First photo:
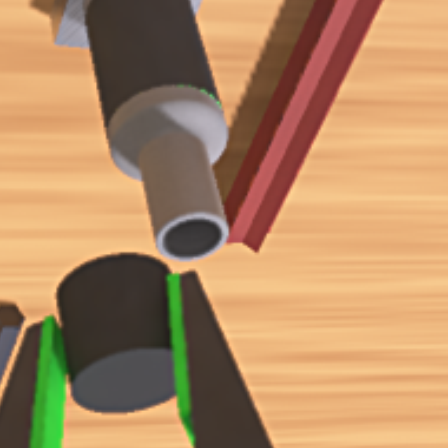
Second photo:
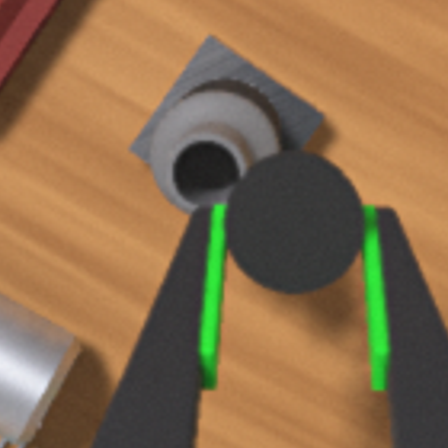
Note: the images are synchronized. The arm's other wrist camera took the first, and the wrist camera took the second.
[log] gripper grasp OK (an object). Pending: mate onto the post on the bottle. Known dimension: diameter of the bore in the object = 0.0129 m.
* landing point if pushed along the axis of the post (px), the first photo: (107, 247)
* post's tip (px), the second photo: (205, 174)
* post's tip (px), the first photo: (192, 238)
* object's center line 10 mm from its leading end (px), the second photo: (294, 220)
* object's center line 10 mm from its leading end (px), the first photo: (126, 346)
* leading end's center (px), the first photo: (114, 285)
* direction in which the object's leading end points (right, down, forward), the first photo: [-0.17, -0.68, 0.71]
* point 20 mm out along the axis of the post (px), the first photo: (219, 349)
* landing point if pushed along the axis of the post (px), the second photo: (294, 206)
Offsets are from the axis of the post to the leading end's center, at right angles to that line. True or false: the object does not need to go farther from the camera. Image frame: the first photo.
False
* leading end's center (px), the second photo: (294, 214)
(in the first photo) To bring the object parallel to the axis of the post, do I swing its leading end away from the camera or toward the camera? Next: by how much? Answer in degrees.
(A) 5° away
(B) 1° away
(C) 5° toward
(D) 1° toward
A
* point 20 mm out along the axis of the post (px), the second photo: (195, 194)
